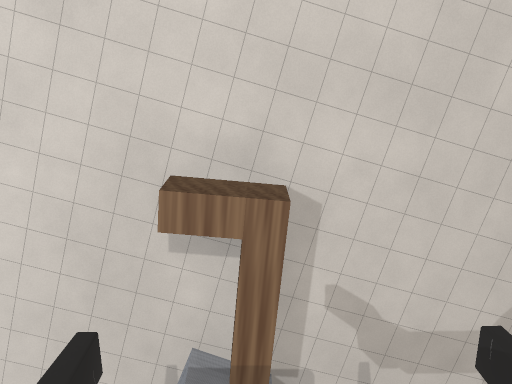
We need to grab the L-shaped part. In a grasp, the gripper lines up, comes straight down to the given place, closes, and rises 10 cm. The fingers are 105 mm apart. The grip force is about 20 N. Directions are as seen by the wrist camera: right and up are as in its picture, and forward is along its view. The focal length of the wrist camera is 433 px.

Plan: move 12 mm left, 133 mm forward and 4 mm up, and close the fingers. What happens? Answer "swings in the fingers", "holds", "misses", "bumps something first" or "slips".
holds
